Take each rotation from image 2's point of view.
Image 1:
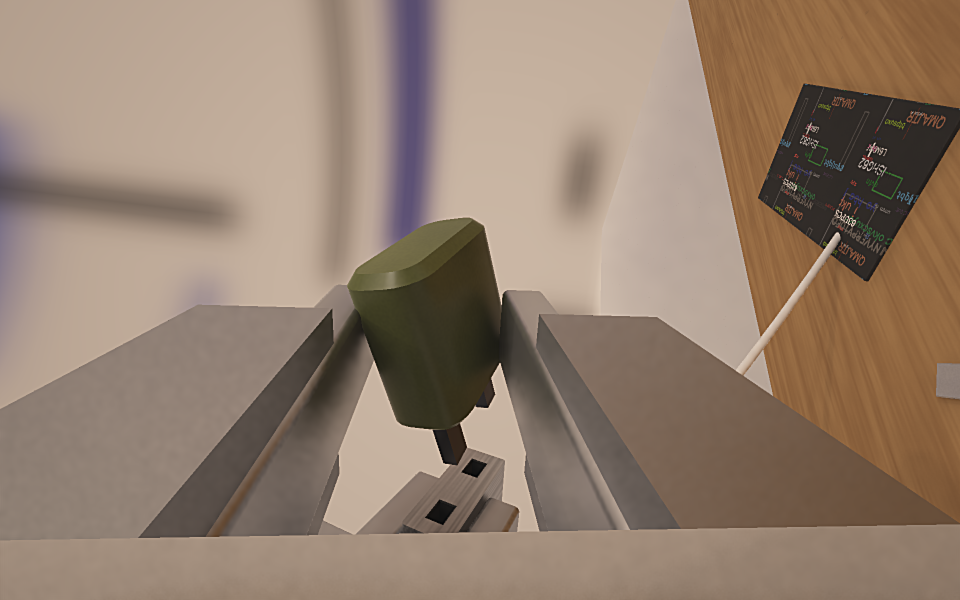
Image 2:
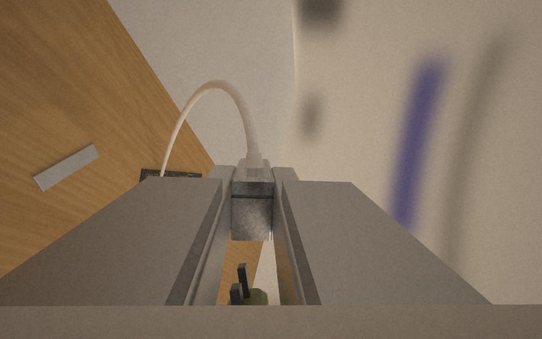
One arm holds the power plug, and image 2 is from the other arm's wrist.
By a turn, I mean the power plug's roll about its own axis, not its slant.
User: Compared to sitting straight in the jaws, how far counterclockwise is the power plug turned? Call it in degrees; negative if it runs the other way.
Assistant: +26

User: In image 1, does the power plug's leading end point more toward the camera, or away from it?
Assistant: Away
